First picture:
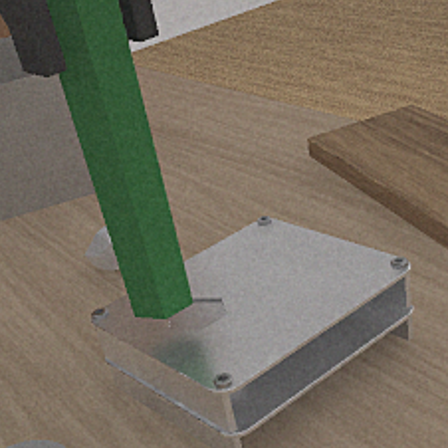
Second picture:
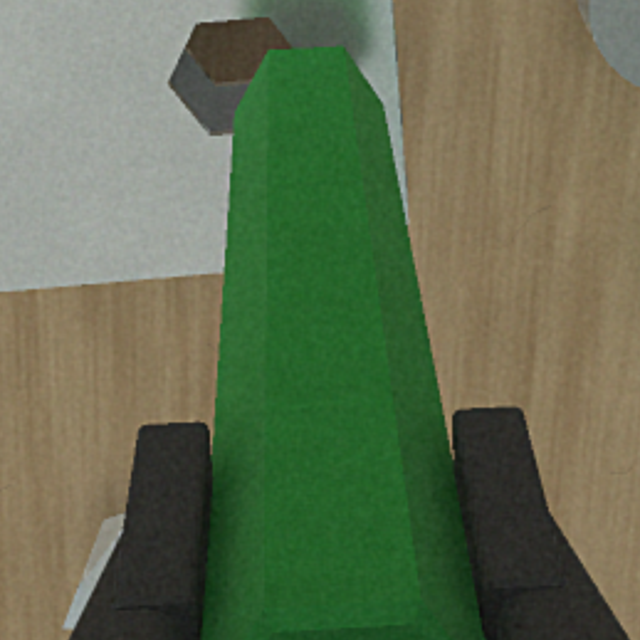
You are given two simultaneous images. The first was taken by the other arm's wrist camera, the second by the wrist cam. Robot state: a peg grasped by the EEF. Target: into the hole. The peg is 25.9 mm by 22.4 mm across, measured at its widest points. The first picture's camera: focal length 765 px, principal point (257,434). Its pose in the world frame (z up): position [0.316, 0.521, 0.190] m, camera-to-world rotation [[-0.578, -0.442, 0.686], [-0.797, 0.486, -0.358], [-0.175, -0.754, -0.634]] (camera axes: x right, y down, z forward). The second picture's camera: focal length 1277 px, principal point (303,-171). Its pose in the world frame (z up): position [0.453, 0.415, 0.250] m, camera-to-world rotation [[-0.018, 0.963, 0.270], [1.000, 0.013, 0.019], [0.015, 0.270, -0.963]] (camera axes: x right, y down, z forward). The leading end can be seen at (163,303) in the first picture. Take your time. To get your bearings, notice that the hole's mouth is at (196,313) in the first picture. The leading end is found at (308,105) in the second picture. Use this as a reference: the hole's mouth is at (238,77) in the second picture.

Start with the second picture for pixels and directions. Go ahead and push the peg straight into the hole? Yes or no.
No. Swing the peg's tail end 2.7 deg away from the camera, pivoting on its leading end. Twist it 2.6 deg counterclockwise, as seen from its tail end. Shift the peg 13 mm left. Then push it straight in.
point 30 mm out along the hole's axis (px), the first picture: (178,244)
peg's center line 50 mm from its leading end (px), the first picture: (128,178)
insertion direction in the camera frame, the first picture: [0.18, 0.75, 0.63]
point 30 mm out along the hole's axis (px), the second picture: (232,163)
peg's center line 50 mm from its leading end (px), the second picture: (319,265)
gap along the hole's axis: 11 mm
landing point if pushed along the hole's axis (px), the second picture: (307,76)
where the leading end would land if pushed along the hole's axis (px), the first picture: (170,327)

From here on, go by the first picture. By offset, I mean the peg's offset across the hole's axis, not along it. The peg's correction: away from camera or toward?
Away from the camera.

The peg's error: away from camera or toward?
Toward the camera.

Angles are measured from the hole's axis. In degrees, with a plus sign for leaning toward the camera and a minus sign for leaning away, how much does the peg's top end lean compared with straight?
+2.7°
